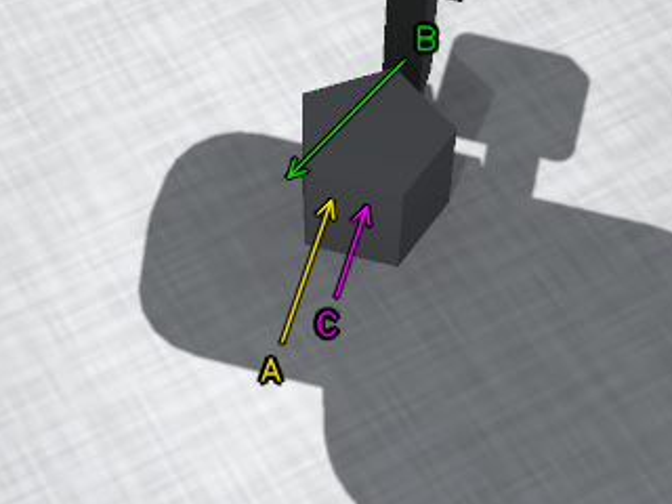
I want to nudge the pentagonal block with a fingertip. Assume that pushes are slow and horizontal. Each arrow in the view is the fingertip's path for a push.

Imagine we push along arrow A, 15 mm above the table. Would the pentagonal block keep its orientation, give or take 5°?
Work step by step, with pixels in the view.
The push goes from (282, 342) to (331, 200).
In the view, it goes mostly up.
The center of mass is at (370, 168). Projected to the push's height, it's at (370, 176).
The push's line passes left of the center of mass.
Pushing up, left of the center of mass, turns it clockwise.
Answer: No.
